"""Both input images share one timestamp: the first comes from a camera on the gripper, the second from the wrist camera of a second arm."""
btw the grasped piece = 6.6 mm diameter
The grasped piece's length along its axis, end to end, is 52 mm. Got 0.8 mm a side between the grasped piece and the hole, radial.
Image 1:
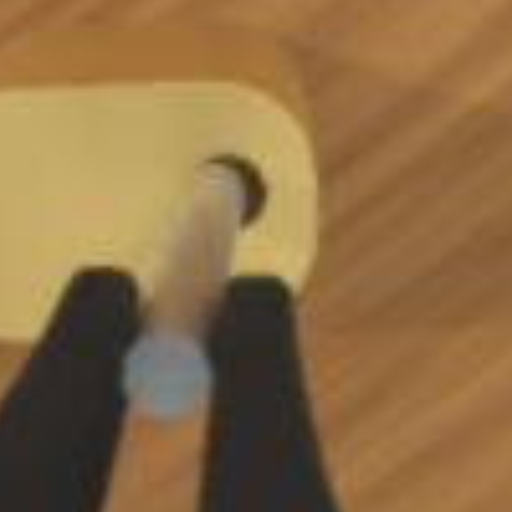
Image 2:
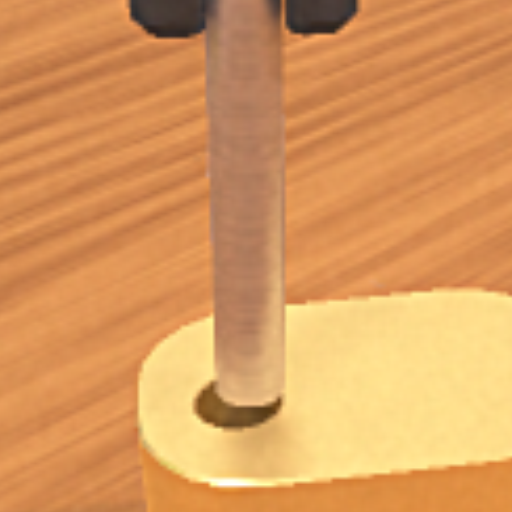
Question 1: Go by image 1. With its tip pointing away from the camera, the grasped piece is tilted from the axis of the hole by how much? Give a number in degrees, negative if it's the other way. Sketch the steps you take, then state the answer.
If it were straight, the grasped piece would be seen about 16° from end-on
It's seen about 16° from end-on
Its rear end leans 16 - 16 = 0°
So: 0

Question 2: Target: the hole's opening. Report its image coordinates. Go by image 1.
(227, 194)

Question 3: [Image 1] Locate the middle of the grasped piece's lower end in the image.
(214, 194)

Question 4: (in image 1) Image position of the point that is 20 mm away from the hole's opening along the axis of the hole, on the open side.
(224, 254)

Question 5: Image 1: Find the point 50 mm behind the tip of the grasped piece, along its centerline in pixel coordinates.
(168, 367)

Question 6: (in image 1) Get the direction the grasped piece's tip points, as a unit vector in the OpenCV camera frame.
[0.00, -0.11, 0.99]

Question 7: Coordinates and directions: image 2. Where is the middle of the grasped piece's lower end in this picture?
(250, 384)

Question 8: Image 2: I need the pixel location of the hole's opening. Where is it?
(237, 400)

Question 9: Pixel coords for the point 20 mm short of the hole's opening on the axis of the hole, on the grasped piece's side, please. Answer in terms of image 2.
(222, 219)

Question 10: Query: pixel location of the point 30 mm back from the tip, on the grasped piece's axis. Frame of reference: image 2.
(245, 101)

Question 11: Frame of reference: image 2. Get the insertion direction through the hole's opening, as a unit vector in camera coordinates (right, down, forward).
[0.03, 0.87, 0.50]

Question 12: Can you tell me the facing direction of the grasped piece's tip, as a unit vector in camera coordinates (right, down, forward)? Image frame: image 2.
[-0.02, 0.86, 0.51]

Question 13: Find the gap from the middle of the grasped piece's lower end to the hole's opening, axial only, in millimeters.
2.2 mm

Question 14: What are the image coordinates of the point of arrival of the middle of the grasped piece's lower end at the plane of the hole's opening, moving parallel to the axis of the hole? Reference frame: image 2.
(252, 403)

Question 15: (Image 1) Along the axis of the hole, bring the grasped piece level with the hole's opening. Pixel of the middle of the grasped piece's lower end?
(214, 188)

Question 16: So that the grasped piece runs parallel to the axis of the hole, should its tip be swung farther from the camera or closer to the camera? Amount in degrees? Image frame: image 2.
Closer, 1°
